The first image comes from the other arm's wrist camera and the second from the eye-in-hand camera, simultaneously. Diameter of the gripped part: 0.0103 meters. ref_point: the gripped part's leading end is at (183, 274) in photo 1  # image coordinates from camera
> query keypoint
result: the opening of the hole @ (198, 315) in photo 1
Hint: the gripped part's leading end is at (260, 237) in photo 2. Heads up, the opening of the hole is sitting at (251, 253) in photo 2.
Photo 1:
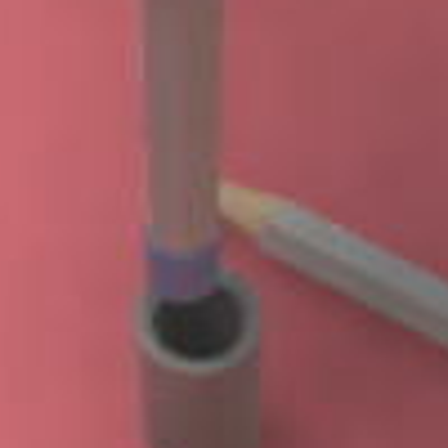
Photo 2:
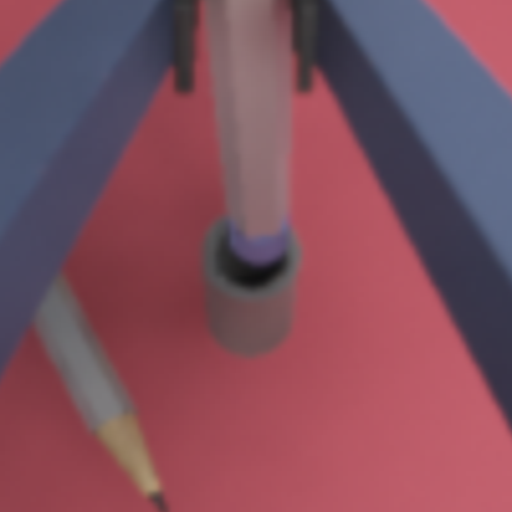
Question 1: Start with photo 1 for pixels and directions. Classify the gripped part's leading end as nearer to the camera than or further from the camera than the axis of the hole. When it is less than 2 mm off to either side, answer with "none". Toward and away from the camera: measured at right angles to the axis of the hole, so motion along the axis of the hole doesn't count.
none
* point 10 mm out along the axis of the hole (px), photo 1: (197, 280)
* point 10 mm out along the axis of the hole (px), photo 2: (251, 232)

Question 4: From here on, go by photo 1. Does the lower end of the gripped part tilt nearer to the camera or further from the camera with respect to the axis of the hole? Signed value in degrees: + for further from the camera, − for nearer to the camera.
-2

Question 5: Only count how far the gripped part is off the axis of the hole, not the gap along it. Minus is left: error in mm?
-1.8 mm

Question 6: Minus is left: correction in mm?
1.8 mm
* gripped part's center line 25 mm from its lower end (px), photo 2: (257, 180)

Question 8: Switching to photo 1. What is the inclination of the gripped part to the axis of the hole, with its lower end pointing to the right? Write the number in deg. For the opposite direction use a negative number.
-1
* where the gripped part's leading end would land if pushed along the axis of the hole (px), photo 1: (185, 312)
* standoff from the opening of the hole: 10.9 mm
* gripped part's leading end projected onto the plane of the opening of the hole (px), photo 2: (259, 260)
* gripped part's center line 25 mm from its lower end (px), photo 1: (182, 168)
